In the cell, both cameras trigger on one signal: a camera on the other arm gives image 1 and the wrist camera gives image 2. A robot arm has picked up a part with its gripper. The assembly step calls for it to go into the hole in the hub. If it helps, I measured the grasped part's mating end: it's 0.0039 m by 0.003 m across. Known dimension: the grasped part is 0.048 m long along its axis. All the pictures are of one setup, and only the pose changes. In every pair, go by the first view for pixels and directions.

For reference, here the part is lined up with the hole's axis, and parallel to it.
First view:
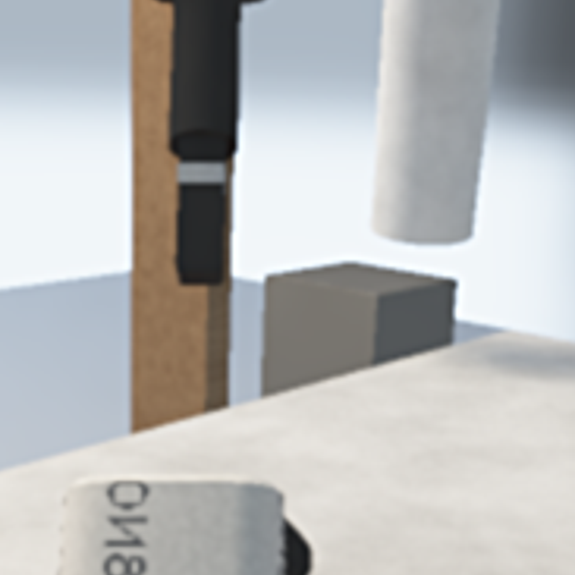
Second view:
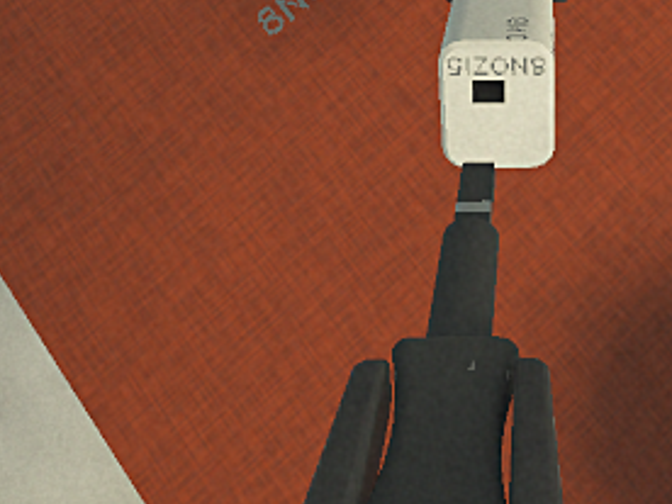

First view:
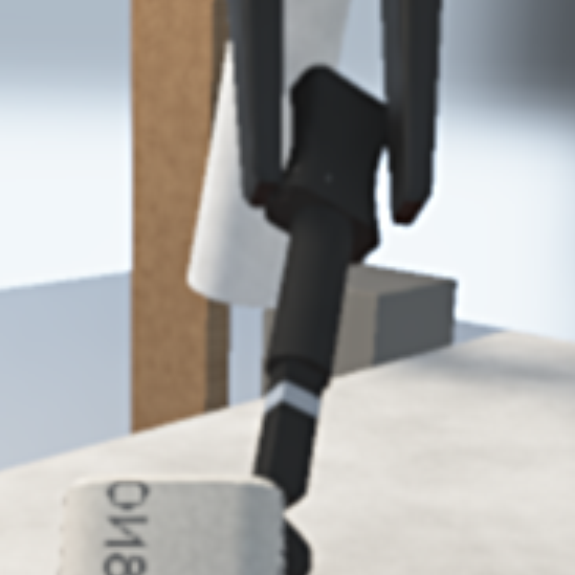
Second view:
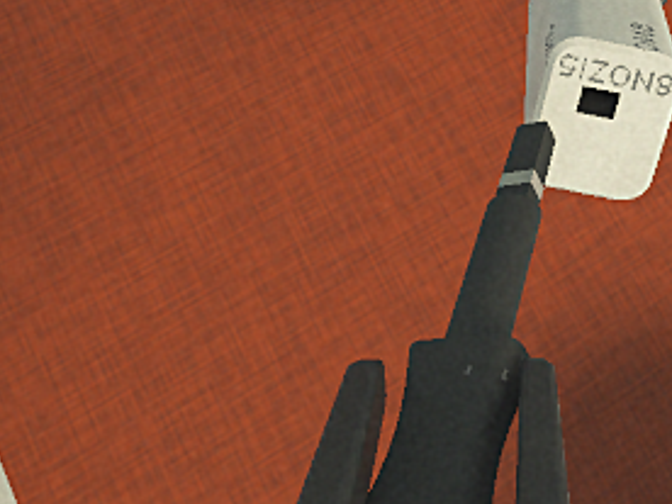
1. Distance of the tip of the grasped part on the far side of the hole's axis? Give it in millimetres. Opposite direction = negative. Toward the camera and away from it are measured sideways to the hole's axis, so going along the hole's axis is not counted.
4.1
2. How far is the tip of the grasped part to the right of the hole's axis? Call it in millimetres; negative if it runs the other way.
6.7
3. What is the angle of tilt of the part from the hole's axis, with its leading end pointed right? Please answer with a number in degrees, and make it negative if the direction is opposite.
-9
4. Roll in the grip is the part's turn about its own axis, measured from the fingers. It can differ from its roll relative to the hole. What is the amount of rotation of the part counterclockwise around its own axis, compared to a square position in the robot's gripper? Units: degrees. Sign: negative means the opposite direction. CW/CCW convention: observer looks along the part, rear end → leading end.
21
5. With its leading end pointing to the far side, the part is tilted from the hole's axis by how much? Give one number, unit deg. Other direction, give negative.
-14
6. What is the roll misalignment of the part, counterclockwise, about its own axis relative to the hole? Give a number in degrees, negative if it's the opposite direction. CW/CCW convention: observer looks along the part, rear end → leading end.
33
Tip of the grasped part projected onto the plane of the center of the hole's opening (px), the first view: (276, 517)
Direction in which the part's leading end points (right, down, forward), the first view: [-0.14, 0.83, -0.54]

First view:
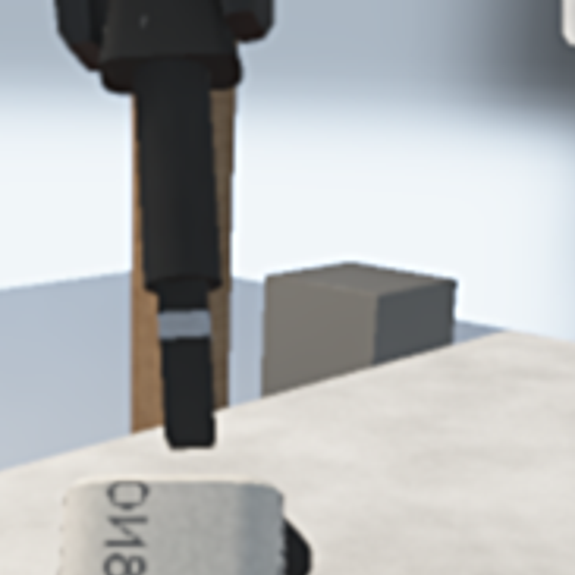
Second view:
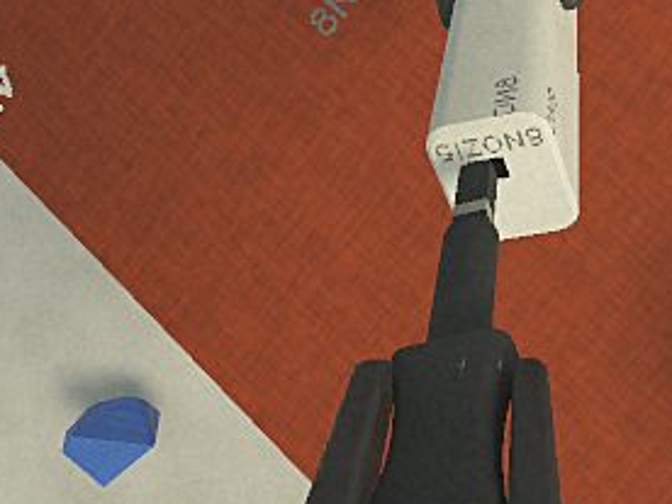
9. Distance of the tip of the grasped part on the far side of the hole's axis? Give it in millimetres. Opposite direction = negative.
-3.3
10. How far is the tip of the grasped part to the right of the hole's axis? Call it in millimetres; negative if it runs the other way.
-0.3
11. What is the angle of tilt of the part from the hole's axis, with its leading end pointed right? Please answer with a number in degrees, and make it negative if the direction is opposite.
5
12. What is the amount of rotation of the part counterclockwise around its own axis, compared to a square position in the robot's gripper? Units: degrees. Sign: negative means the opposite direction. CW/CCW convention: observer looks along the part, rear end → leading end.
15
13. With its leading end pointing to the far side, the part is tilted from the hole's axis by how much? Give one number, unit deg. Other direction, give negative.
9
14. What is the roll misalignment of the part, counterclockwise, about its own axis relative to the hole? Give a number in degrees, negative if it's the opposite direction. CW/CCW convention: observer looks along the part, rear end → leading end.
1
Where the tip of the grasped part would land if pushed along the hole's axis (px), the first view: (190, 489)
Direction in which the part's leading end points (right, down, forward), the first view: [0.07, 0.98, -0.17]

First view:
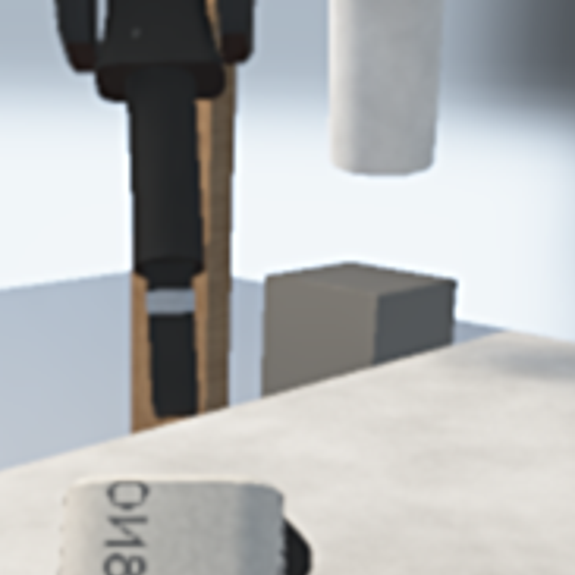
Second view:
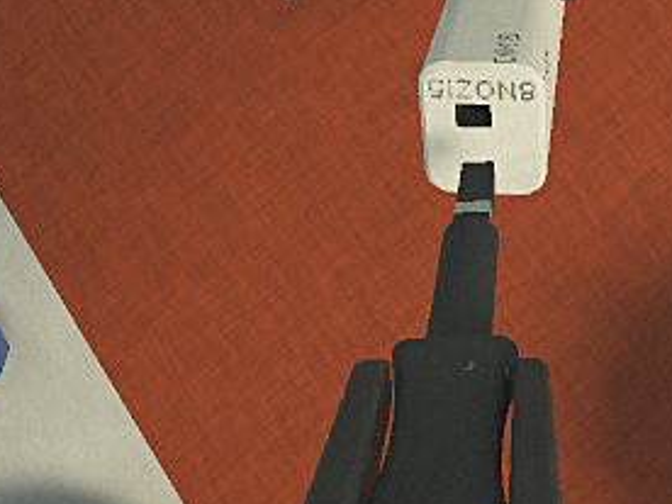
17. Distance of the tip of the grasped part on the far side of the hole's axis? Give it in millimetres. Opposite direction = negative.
2.3
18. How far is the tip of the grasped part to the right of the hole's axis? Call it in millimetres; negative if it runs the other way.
-1.6
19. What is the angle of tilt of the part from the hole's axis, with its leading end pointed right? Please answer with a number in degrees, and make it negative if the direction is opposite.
4
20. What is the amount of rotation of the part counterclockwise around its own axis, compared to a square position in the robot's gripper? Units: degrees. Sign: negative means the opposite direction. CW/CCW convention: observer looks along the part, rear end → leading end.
3
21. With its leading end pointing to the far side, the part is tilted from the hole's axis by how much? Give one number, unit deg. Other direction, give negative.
4
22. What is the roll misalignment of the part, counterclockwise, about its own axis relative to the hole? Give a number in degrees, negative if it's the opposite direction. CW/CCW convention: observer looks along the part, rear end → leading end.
3
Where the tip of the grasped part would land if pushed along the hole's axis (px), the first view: (173, 509)
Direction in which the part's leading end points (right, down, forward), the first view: [0.07, 0.97, -0.25]

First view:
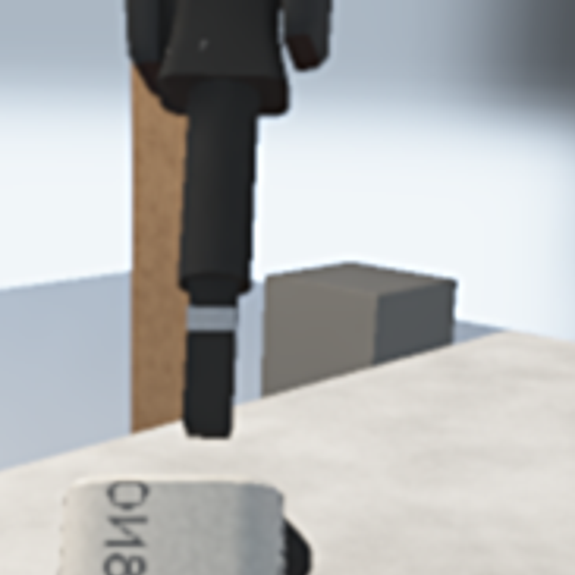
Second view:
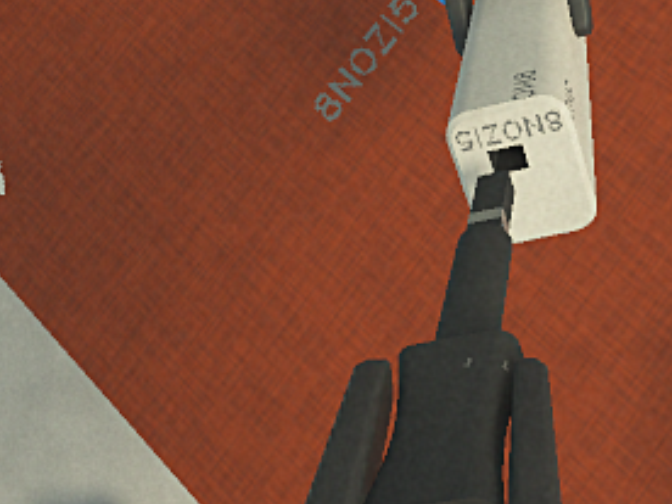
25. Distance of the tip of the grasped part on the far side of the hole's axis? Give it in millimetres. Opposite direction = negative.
-0.7
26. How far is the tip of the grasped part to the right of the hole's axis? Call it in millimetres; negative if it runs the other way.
0.9
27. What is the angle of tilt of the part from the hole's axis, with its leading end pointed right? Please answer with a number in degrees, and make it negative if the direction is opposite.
-1
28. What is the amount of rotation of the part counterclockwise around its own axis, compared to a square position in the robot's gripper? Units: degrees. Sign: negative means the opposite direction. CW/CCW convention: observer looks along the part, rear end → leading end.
14
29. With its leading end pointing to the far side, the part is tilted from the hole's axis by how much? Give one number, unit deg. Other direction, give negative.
3
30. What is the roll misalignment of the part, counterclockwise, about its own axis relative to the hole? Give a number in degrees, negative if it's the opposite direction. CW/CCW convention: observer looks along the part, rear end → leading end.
0
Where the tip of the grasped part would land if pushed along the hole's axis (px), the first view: (205, 499)
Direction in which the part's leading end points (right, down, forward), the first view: [-0.03, 0.96, -0.28]
